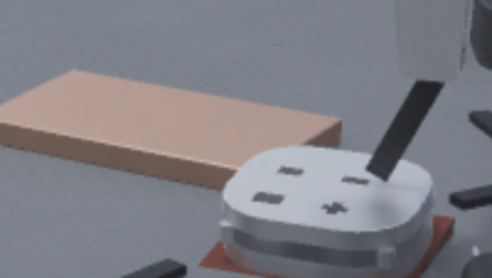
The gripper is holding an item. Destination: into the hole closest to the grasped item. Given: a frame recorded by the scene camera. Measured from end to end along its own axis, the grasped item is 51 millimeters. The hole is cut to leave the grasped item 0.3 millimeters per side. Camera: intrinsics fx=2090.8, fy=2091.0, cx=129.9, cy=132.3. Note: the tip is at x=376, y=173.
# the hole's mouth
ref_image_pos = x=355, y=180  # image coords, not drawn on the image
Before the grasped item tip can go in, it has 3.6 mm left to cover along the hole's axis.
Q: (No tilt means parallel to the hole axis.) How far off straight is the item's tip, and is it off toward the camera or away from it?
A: 7°, away from the camera

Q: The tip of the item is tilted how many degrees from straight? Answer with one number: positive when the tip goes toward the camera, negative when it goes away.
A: -7°

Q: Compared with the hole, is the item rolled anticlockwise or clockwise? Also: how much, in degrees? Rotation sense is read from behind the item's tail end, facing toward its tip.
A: Hard to tell from this view: probably between 12° clockwise and 32° anticlockwise. I'd look again from closer, or from another side.

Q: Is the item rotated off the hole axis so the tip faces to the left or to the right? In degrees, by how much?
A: 26° left

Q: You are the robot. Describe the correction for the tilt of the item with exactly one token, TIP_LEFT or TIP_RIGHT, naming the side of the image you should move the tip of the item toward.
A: TIP_RIGHT

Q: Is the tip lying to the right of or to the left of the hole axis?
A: Right

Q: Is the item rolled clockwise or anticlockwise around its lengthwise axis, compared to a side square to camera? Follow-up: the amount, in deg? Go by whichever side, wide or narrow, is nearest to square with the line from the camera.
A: Unclear from this view: somewhere between 12° clockwise and 32° anticlockwise. A closer look or another angle would help.

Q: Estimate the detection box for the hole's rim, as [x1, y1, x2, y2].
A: [340, 175, 371, 185]

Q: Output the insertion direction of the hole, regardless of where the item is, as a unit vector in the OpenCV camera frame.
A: [0.04, 0.91, 0.41]

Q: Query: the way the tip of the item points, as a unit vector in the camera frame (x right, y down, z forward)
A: [-0.38, 0.77, 0.52]

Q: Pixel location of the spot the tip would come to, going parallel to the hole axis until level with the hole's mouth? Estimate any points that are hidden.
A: x=376, y=184

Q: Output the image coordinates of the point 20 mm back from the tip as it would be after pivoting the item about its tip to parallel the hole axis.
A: x=377, y=115

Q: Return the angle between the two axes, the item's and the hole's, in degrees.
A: 26
